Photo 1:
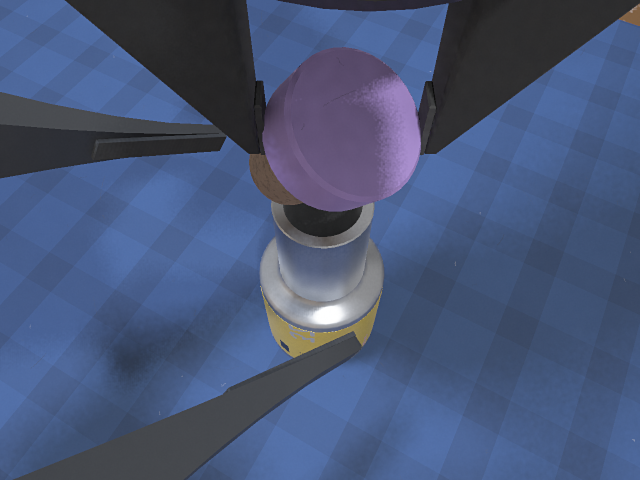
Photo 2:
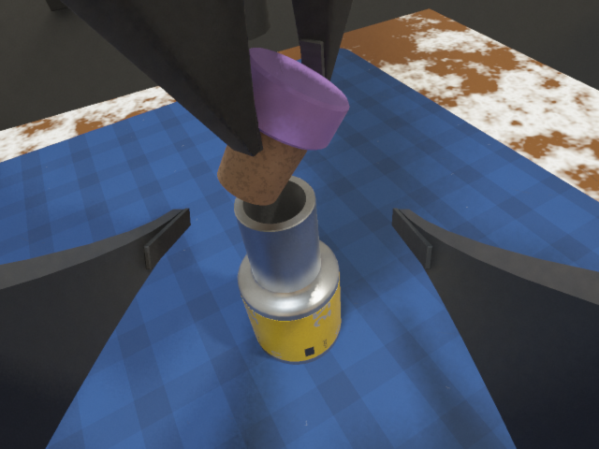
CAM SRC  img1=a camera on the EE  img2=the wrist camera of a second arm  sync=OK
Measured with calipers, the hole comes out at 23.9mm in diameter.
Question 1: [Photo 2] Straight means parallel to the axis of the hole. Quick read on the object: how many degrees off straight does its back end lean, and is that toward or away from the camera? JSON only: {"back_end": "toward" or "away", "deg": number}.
{"back_end": "away", "deg": 6}
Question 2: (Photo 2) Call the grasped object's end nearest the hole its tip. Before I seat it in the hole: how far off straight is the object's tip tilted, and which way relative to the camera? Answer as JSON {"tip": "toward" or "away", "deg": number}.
{"tip": "toward", "deg": 6}
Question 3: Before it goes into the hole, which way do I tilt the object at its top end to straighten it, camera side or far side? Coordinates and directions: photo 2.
Camera side
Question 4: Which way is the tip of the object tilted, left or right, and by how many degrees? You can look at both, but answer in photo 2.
Left, 34 degrees
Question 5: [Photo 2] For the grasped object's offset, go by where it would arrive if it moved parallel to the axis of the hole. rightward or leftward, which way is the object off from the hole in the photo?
leftward
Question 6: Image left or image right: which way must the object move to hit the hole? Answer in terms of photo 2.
Image right
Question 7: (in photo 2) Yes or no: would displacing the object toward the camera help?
No
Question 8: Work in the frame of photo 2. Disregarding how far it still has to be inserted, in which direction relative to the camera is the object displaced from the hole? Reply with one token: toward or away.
toward
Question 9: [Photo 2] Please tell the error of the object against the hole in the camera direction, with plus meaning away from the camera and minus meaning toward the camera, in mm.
-6.3 mm
